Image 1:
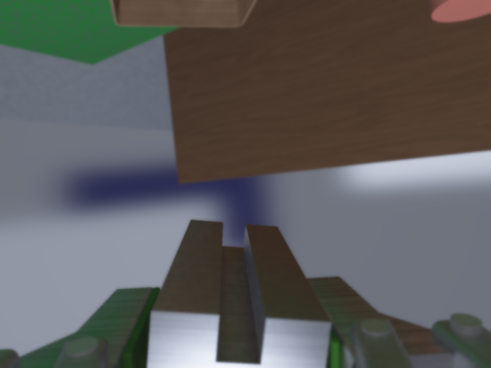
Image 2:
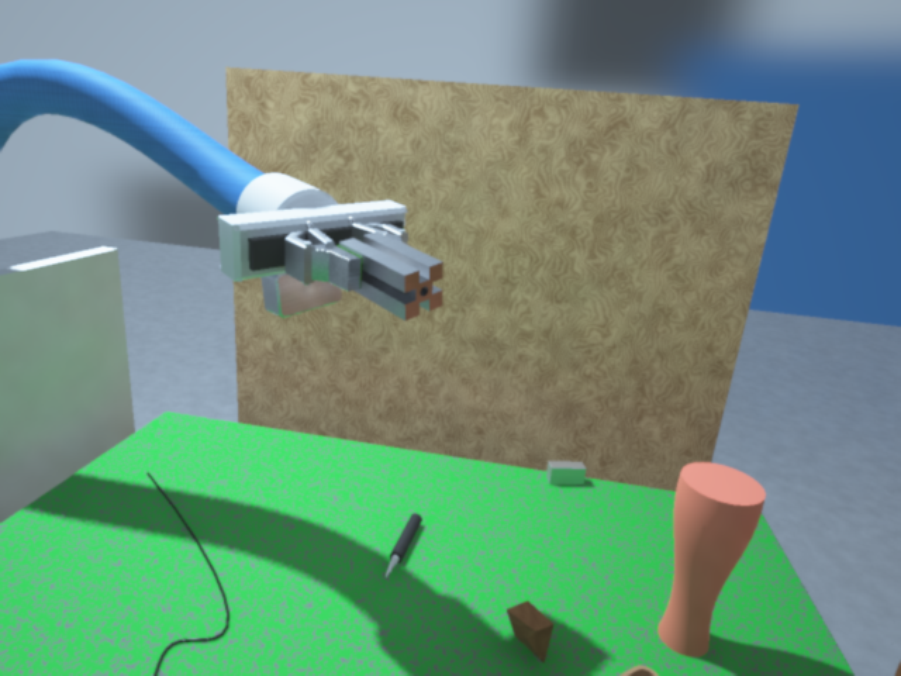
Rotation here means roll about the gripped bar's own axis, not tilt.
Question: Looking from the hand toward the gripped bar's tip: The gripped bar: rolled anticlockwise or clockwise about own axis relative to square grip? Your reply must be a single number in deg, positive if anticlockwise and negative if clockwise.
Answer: -7
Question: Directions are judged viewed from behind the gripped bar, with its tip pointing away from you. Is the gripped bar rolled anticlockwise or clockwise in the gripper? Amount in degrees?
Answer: clockwise, 7 deg
